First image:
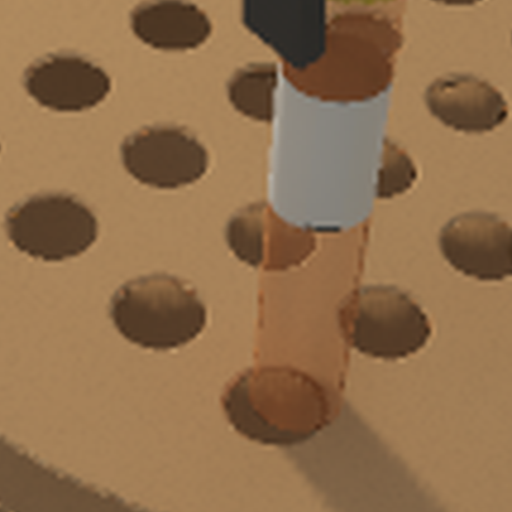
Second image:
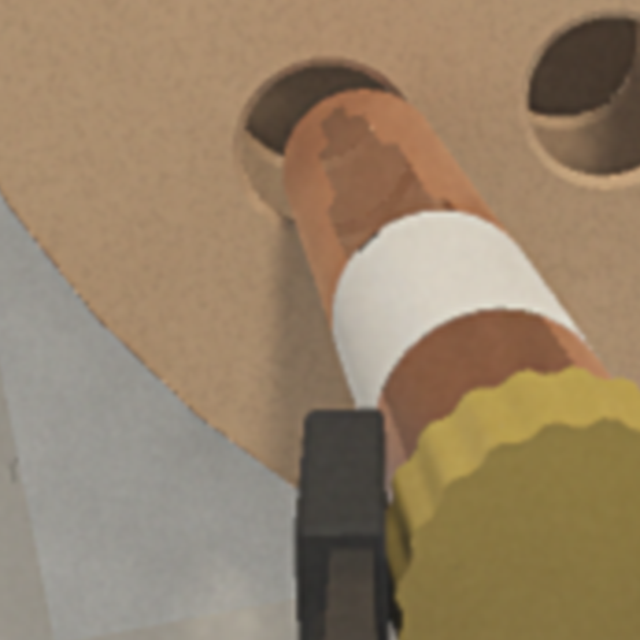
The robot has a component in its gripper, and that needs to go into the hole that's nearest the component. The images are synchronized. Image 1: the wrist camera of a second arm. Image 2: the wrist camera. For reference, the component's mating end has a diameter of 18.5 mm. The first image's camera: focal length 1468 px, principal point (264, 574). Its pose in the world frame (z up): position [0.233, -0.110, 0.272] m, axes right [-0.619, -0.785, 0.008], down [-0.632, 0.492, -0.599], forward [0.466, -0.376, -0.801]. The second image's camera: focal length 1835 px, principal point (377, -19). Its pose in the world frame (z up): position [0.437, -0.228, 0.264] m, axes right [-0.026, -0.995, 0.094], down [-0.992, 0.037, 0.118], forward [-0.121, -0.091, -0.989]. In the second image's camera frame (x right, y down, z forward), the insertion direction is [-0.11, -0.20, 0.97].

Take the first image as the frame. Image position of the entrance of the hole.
(274, 404)
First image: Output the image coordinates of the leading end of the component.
(296, 400)
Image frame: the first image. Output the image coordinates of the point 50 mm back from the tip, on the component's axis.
(320, 202)
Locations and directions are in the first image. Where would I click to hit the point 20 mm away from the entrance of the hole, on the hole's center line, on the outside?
(282, 336)
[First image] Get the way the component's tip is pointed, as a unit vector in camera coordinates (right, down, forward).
[-0.07, 0.60, 0.80]
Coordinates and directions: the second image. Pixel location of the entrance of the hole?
(326, 148)
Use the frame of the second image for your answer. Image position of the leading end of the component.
(361, 166)
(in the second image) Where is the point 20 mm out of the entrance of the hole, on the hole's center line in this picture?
(341, 204)
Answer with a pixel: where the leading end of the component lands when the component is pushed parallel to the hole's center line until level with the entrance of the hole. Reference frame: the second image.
(360, 164)
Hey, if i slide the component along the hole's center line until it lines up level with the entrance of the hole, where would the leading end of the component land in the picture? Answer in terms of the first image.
(295, 402)
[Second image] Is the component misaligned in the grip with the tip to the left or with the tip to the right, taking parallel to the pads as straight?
left
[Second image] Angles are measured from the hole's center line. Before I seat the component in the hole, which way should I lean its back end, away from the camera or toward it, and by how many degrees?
Away from the camera, by 2 degrees.
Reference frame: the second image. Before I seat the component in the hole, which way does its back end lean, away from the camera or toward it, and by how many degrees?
Toward the camera, by 2 degrees.
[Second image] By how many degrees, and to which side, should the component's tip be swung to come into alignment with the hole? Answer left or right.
3 degrees, right
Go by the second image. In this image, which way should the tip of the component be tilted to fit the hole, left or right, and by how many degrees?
Right, 3 degrees
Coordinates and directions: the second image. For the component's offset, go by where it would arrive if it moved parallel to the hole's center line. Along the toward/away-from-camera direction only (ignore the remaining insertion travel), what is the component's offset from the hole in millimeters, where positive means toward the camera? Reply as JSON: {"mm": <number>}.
{"mm": -3.1}
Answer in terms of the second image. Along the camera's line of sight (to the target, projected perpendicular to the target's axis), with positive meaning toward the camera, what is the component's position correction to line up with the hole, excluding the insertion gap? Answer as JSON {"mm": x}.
{"mm": 3.1}
